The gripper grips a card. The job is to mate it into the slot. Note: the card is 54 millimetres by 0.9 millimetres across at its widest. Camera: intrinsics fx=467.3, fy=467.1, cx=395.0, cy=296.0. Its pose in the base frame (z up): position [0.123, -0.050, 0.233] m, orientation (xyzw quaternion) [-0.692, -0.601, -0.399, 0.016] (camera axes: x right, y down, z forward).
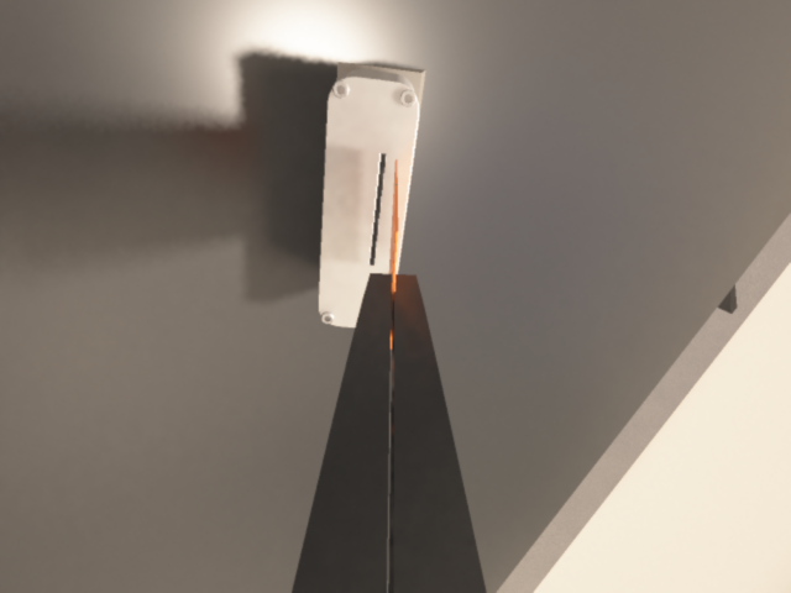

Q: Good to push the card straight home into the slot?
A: No. Turn the card 4° clockwise, as seen from its tail end. Move the card 7.5 mm left and 0.6 mm to the far side. Then push it straight in.
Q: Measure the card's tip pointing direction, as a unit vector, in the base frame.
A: [0.06, 0.57, -0.82]
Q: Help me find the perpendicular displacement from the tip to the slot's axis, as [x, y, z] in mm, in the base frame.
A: [0.4, -6.2, -4.3]
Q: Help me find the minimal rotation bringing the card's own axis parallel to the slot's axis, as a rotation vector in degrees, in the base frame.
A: [0, 0, 0]
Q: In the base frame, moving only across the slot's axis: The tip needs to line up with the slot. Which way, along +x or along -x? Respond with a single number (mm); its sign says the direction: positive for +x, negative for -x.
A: 0.4
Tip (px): (392, 218)
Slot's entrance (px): (377, 213)
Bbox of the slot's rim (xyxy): [369, 153, 386, 265]
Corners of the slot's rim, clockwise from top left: (380, 153), (386, 154), (374, 265), (369, 265)
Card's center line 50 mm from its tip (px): (392, 264)
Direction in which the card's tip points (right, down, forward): [0.00, -0.49, 0.87]
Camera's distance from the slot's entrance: 22.6 cm
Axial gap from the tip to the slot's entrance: 7.8 mm
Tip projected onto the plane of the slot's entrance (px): (392, 212)
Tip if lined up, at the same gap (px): (376, 218)
